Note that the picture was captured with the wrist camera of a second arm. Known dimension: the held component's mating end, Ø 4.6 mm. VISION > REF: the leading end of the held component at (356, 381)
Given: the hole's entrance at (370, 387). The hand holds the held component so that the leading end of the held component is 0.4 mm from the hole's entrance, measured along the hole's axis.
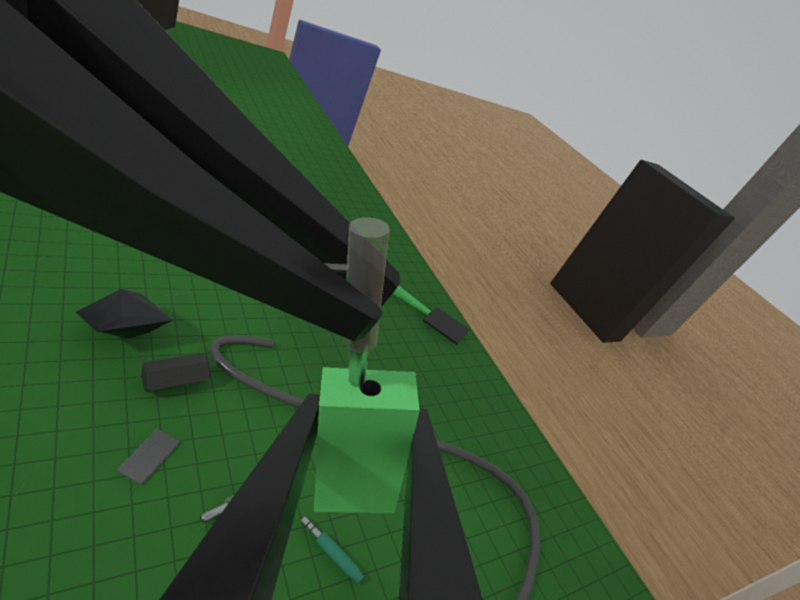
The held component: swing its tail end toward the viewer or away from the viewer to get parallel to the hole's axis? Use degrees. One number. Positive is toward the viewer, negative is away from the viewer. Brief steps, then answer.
Tip at (356, 381)
30 mm back along its center line: (364, 289)
If it were straight, that would be at (367, 288)
The difference has a component of 0.8 px toward the viewer
At about 2.66 px/mm, that's 0.8 / 2.66 = 0.3 mm
Its tail end leans asin(0.3 / 30) = 1° that way, so its tip points away from the viewer
=> -1
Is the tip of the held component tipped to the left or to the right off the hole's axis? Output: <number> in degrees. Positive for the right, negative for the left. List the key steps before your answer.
Tip at (356, 381)
30 mm back along its center line: (364, 289)
If it were straight, that would be at (367, 288)
The difference has a component of 3.1 px to the left
At about 4.52 px/mm, that's 3.1 / 4.52 = 0.7 mm
Its tail end leans asin(0.7 / 30) = 1° that way, so its tip points to the right
=> 1
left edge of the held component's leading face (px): (350, 381)
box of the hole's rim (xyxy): [360, 380, 380, 395]
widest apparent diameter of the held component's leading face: 13 px
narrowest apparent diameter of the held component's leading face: 10 px
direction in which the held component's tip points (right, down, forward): [-0.11, 0.79, 0.61]
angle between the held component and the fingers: 65°
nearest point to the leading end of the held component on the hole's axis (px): (370, 386)
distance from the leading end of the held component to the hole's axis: 3.9 mm
